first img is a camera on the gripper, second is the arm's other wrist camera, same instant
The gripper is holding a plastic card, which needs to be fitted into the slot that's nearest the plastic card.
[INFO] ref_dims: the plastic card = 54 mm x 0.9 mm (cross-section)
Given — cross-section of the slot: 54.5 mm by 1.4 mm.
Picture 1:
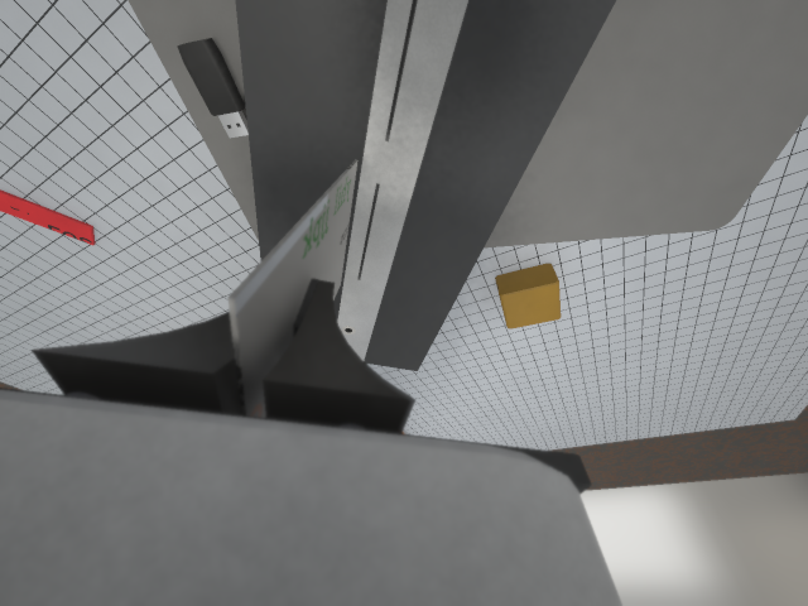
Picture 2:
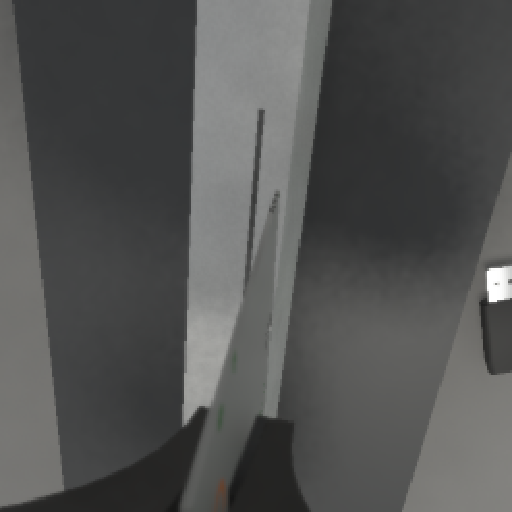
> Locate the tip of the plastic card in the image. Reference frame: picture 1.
(347, 229)
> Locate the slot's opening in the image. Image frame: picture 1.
(367, 238)
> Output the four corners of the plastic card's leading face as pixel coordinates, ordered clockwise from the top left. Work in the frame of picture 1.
(354, 163), (357, 164), (341, 281), (339, 281)
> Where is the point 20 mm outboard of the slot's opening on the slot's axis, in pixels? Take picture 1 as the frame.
(362, 266)
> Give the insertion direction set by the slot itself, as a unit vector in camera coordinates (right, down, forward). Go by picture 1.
[0.03, -0.73, 0.68]
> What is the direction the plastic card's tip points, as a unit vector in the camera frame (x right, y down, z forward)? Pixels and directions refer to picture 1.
[0.09, -0.58, 0.81]
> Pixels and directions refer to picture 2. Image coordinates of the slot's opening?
(250, 238)
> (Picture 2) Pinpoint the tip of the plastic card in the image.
(270, 310)
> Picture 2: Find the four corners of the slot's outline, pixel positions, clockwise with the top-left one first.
(258, 113), (264, 115), (244, 340), (238, 339)
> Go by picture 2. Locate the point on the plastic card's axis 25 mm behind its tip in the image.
(257, 369)
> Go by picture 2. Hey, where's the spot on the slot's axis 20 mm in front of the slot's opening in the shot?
(229, 255)
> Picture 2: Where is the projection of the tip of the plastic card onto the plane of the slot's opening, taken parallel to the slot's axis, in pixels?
(280, 294)
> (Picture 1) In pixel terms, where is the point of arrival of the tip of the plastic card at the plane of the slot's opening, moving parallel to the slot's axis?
(351, 211)
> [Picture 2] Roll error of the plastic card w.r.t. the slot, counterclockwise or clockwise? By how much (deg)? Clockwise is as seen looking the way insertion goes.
Counterclockwise, 1.6°
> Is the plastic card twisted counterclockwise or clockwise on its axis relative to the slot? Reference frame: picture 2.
Counterclockwise
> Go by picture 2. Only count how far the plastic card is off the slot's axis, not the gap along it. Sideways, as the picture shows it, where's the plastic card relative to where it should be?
Too far right
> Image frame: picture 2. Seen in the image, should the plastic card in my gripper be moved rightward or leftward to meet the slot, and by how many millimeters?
Leftward, 5.5 mm
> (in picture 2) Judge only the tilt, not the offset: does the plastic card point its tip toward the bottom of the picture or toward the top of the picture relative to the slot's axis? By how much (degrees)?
Up, 11.2°
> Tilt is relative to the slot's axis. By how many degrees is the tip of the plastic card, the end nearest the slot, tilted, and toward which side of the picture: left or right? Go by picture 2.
3.3° to the left
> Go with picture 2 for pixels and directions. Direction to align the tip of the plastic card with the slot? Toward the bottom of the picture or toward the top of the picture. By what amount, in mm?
Up, 13.6 mm
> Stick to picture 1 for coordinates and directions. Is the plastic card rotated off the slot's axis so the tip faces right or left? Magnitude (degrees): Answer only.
Right, 6.2°
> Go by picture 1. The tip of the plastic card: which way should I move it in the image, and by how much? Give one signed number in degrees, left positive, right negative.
6.2°
